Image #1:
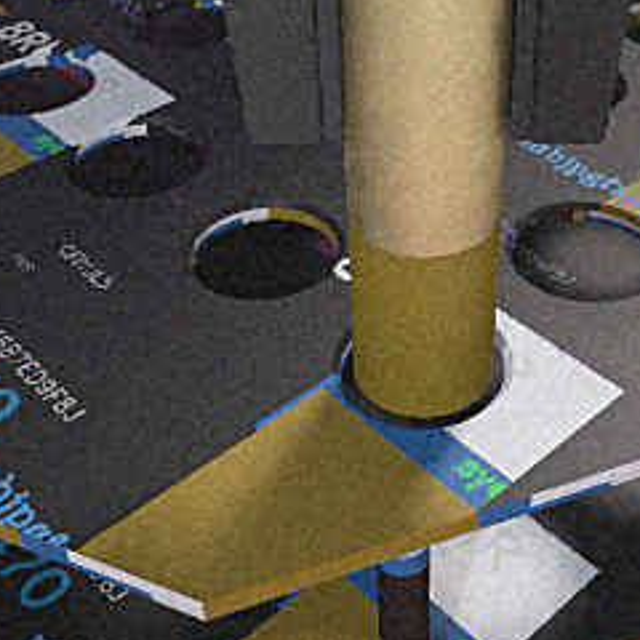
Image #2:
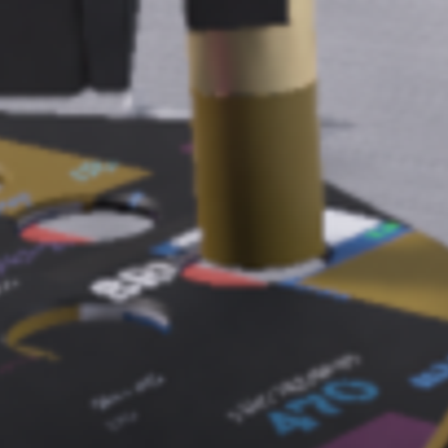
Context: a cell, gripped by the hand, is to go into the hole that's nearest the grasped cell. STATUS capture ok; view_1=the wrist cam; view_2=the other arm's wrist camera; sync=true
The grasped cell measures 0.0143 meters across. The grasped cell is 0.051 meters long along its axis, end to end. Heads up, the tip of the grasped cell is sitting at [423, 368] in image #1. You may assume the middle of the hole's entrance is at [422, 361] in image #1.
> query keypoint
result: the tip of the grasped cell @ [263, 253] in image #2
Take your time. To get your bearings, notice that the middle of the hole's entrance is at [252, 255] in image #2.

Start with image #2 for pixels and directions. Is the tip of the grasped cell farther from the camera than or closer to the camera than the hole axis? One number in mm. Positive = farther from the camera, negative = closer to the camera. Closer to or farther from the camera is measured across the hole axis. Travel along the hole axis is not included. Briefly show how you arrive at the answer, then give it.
Image #2: lower end at [263, 253], hole at [252, 255]
Image #1: lower end at [423, 368], hole at [422, 361]
Let g be the gap along the axis, d the offset away from image #2's camera, and s the offset to the right in image #2
s ≈ 1.2 mm
In image #2 it looks 0.2 mm out along the axis: 0.95 g + 0.32 d = 0.2
In image #1 it looks 0.0 mm across the axis (right is positive): 1.0 d - 0.06 s = 0.0
Solving: g = 0.2 mm, d = 0.1 mm
So: 0.1
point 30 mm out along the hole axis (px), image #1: [422, 116]
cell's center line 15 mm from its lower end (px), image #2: [256, 126]
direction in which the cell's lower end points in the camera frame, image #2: [0.05, 0.95, 0.30]
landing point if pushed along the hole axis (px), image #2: [263, 254]
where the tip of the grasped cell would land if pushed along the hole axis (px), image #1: [423, 369]
